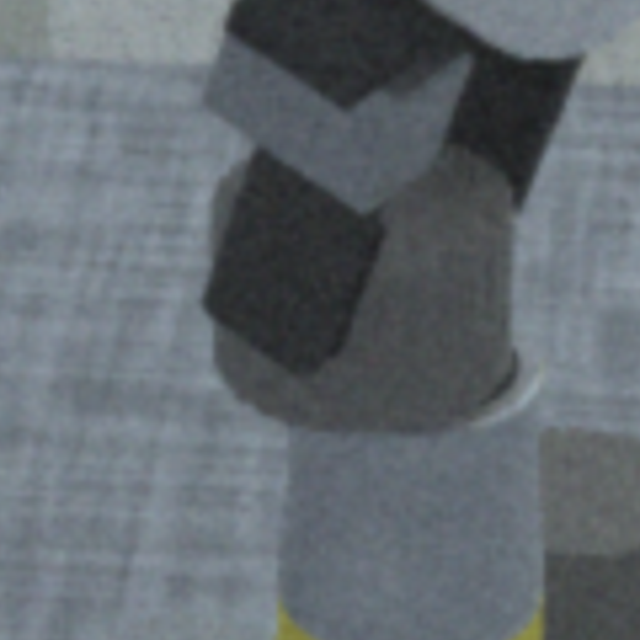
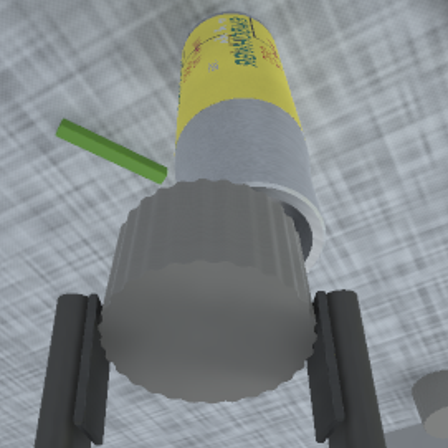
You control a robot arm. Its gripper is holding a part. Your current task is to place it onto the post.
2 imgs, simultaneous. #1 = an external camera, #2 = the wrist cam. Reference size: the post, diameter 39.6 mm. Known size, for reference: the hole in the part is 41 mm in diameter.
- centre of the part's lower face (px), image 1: [362, 353]
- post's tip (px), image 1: [416, 361]
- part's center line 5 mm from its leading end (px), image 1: [362, 326]
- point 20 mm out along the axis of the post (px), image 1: [419, 250]
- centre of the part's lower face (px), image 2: [208, 253]
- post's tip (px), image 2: [250, 245]
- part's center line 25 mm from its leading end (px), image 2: [207, 333]
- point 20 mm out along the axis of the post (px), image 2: [257, 303]
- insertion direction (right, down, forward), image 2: [0.00, -0.60, 0.80]
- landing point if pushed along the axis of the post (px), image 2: [208, 237]
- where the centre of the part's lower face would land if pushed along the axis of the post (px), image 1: [362, 387]
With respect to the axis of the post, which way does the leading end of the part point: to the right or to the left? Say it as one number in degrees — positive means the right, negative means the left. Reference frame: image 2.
1
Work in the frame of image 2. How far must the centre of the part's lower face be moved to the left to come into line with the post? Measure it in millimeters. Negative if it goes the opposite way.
-10.9
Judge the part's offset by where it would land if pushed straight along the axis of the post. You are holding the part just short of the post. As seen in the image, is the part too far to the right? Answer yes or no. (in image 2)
No
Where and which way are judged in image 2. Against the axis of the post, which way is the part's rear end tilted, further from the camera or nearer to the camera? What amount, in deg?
nearer, 1 degree
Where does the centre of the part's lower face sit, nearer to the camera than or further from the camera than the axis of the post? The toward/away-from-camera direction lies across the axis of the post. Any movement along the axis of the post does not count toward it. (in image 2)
nearer
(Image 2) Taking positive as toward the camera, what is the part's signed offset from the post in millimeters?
+3.6 mm
